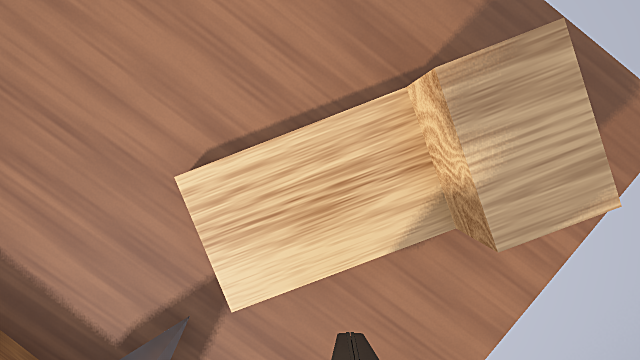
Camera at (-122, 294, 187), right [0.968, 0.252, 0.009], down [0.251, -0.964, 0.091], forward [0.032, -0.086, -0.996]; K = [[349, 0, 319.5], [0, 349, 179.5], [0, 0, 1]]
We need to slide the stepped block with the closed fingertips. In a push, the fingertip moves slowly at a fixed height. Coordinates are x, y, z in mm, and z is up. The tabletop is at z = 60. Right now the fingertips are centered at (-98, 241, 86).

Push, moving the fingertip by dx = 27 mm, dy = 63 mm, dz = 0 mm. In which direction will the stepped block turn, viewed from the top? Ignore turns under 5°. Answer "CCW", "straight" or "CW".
CCW

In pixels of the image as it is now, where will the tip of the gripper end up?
(494, 160)

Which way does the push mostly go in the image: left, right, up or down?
up

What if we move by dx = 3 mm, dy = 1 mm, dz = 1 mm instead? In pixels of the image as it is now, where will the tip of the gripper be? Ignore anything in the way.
(359, 338)
